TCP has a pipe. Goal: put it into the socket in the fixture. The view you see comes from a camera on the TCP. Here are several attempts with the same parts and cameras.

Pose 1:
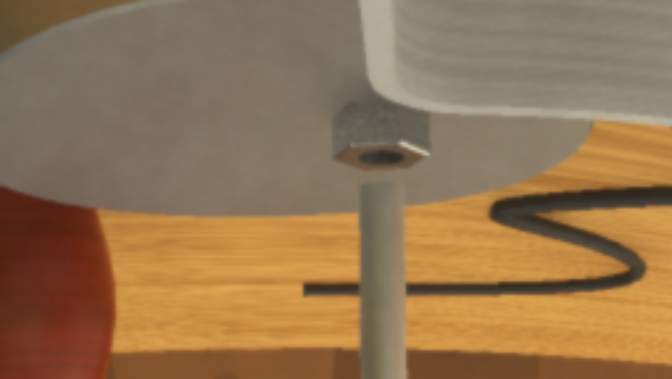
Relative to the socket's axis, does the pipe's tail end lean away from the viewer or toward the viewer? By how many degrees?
0°
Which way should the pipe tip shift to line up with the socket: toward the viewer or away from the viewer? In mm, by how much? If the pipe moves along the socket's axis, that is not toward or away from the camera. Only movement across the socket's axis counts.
0.0 mm
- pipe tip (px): [381, 188]

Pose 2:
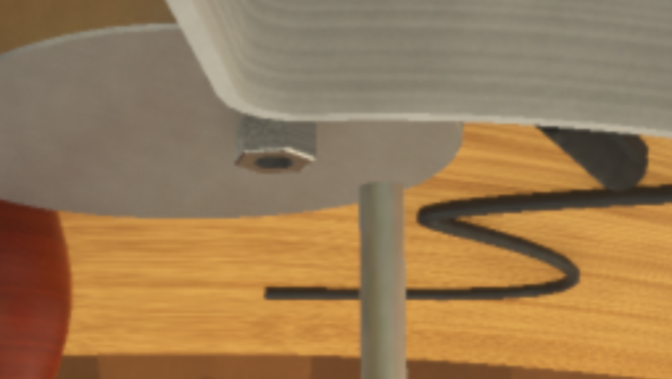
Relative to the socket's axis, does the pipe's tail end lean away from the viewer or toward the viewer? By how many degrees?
1° away
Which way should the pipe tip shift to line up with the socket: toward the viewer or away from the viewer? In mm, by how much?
23.4 mm away
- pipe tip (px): [381, 188]

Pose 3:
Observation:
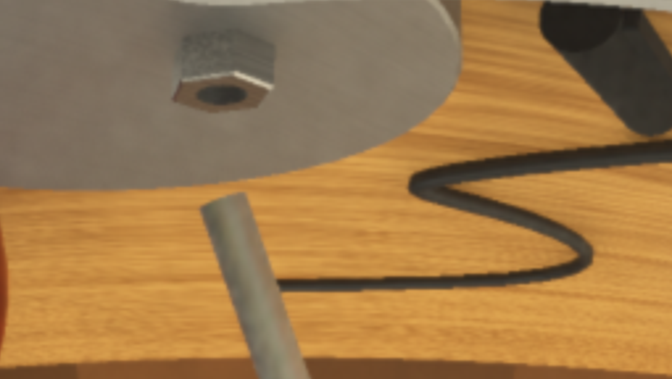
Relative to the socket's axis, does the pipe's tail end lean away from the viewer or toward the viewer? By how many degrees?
9° away
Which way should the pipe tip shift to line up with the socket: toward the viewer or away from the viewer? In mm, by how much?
2.2 mm toward
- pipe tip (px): [222, 200]
